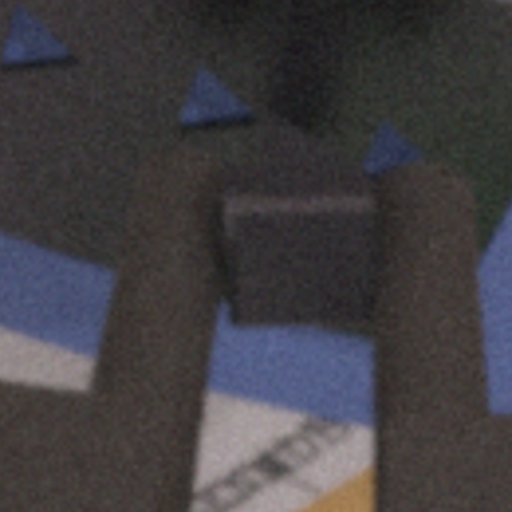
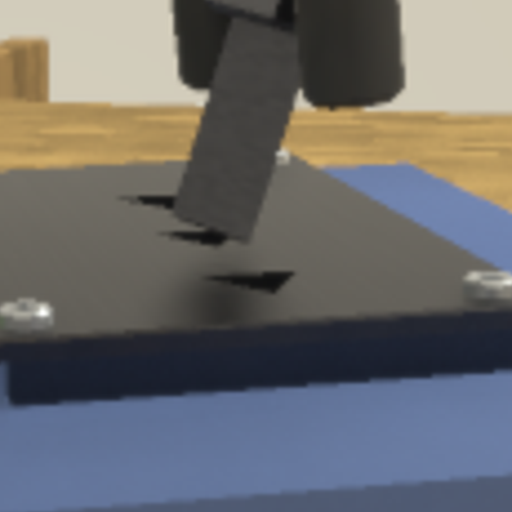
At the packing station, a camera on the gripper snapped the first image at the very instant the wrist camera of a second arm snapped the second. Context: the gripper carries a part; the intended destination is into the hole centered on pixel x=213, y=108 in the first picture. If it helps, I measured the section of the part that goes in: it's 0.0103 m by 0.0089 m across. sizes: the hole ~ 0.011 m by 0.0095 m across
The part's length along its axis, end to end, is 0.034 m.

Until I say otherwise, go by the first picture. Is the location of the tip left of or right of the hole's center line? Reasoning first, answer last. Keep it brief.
Tip at (287, 148), hole at (213, 108)
Gap along the axis ≈ 2.6 mm
Pushed straight in, it lands at (288, 135)
Its miss has a component of 78.0 px right
Scale that way ≈ 8.31 px/mm
Offset = 78.0 / 8.31 = 9.4 mm
=> right
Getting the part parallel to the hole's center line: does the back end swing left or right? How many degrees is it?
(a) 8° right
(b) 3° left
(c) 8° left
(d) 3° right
b
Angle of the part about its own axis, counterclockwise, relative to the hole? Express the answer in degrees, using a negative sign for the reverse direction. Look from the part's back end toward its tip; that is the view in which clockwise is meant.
18
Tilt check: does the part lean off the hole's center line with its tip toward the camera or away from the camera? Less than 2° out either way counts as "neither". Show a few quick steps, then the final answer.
If it were straight, the part would be seen about 37° from end-on
It's seen about 20° from end-on
Its back end leans 37 - 20 = 17° toward the camera, so its tip points away from the camera
=> away
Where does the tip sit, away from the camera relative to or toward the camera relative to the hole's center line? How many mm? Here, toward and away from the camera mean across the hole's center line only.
away, 2.4 mm
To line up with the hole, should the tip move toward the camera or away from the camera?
toward
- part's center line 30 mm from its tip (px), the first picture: (299, 250)
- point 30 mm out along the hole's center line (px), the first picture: (184, 276)
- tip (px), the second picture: (220, 231)
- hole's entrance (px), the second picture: (204, 236)
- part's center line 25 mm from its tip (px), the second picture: (289, 16)
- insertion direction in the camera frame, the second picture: [0.03, 0.96, 0.27]
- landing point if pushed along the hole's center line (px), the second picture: (220, 254)
